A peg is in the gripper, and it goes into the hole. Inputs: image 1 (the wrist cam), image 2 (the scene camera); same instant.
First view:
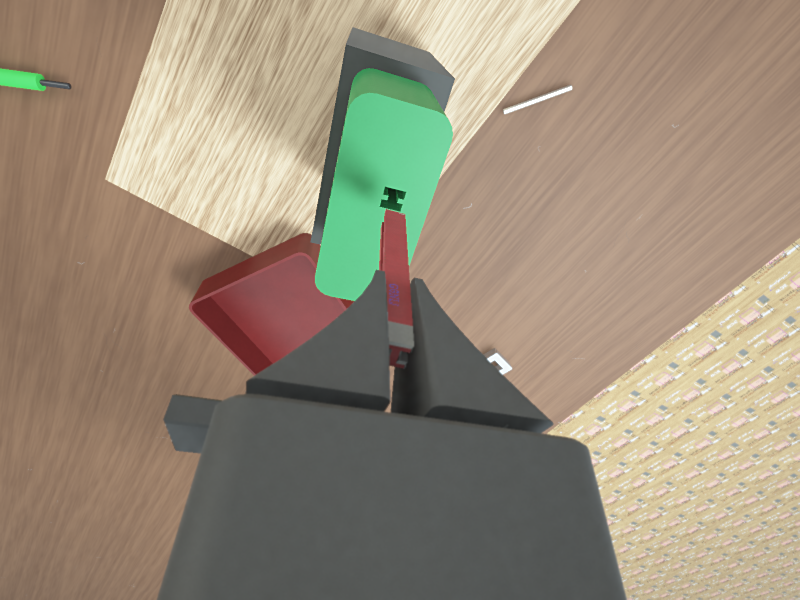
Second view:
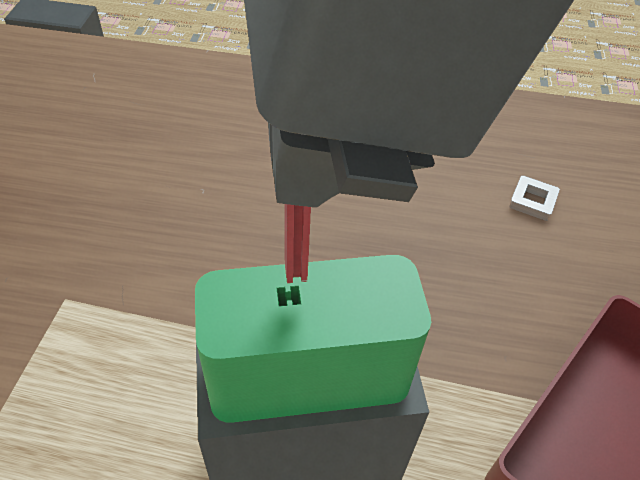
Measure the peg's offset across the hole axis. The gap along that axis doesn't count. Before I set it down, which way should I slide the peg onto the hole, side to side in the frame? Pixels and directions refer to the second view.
Left

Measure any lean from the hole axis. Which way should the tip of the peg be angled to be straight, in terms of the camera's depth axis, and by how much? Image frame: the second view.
Toward the camera, 3°

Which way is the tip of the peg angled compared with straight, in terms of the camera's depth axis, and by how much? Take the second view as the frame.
Away from the camera, 3°

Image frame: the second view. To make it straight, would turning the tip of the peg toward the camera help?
Yes
